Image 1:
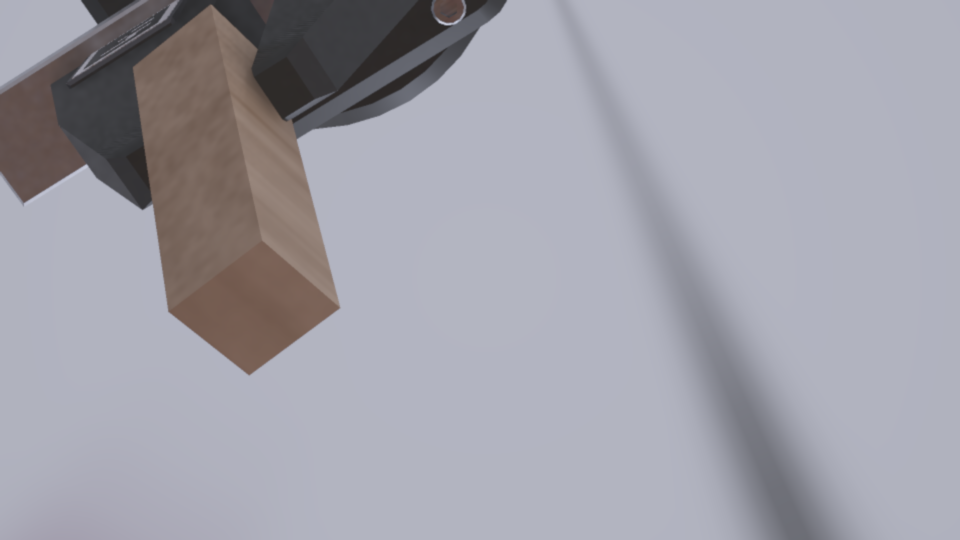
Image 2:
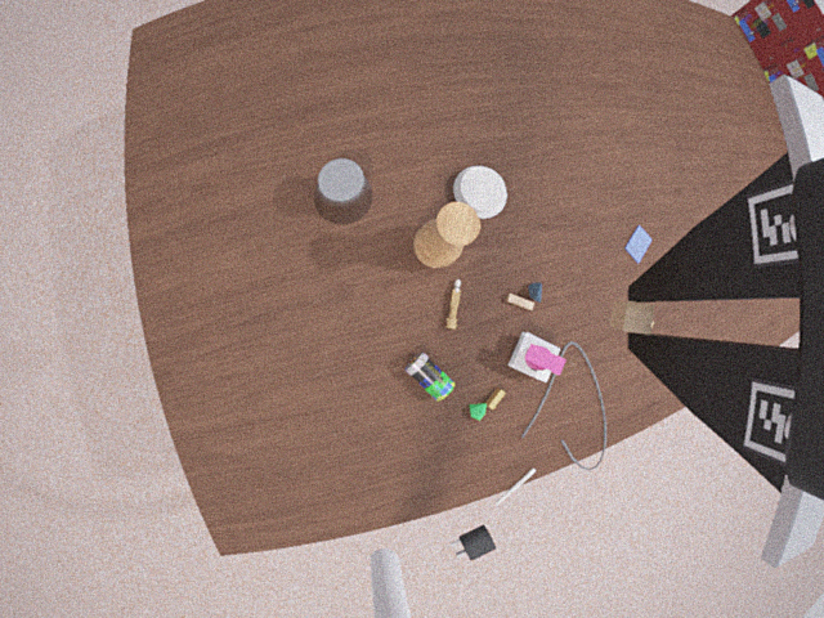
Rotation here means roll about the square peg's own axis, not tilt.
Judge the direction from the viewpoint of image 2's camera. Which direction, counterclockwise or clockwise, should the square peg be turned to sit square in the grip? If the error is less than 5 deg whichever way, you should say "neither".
counterclockwise
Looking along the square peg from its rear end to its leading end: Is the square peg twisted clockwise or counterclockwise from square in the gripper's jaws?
clockwise
